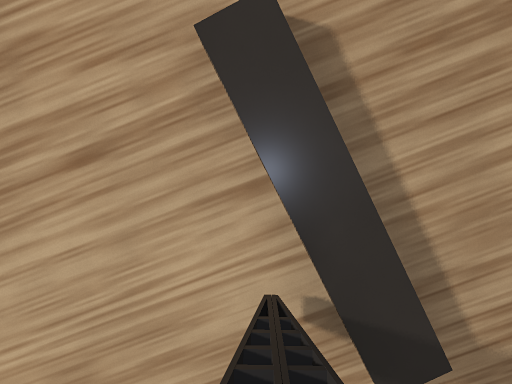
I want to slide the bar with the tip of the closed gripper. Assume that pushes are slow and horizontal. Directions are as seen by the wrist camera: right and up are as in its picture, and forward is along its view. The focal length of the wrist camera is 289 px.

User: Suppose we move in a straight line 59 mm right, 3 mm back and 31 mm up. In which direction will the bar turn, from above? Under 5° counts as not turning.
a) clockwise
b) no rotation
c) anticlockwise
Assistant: c
